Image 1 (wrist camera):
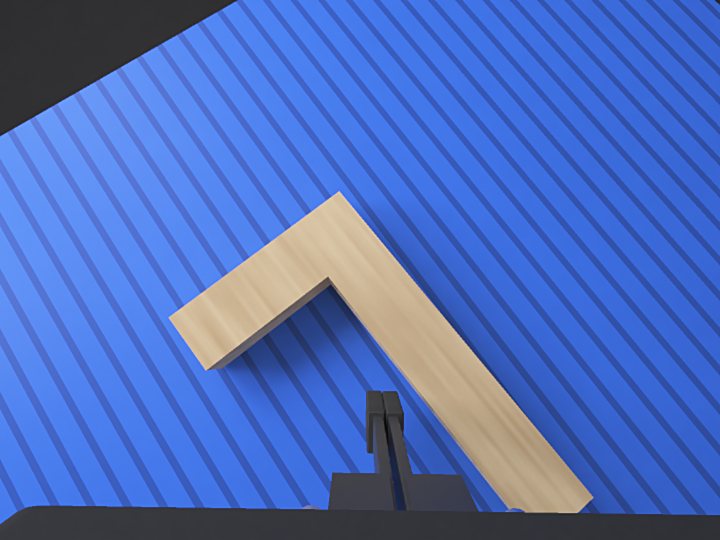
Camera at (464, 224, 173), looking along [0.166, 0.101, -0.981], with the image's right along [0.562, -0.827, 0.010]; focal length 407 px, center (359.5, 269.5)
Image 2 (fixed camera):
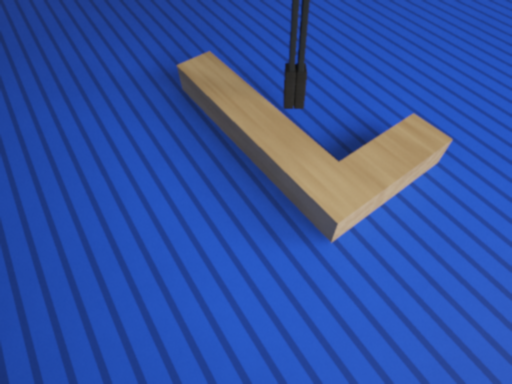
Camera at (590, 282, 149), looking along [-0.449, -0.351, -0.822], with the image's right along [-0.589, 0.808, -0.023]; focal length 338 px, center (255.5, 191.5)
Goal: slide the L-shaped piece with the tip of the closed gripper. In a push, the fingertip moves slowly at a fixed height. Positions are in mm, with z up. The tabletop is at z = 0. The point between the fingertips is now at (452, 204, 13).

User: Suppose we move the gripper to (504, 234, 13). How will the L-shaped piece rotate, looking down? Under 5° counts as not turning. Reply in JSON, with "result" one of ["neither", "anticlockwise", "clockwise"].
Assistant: {"result": "anticlockwise"}
